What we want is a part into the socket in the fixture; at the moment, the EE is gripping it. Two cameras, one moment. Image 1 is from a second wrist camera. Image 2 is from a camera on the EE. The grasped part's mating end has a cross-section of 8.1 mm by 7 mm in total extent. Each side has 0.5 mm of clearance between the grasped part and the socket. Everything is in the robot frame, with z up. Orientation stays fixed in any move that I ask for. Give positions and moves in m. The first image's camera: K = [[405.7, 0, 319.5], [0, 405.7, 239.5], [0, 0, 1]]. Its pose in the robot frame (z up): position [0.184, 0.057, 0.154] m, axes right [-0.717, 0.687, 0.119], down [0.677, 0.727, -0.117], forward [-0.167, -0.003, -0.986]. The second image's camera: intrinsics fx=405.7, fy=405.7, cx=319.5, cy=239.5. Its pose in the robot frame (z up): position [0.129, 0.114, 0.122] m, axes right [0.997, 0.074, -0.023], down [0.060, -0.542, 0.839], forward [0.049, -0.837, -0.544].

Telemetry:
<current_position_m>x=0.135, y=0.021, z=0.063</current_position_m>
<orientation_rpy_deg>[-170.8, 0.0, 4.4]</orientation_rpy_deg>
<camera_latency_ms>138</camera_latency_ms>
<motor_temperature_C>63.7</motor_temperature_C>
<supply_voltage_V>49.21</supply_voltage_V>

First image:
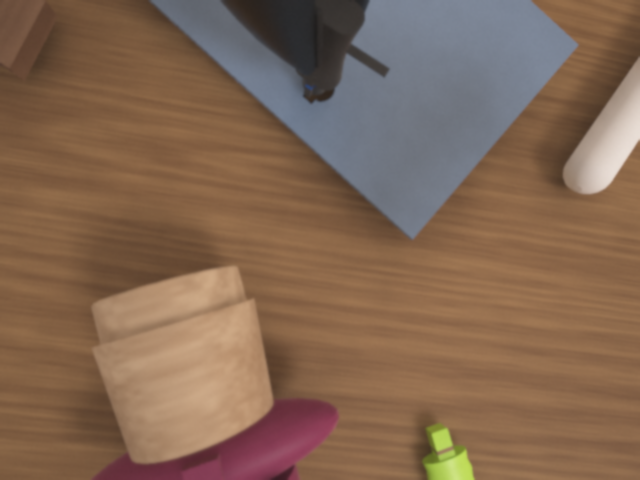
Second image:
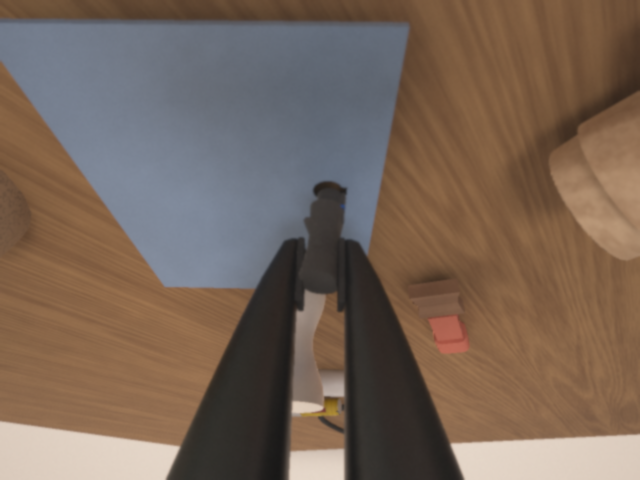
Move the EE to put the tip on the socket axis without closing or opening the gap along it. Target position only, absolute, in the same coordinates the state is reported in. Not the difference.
x=0.134, y=0.022, z=0.063
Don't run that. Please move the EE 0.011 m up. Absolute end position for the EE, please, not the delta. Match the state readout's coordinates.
x=0.135, y=0.021, z=0.074
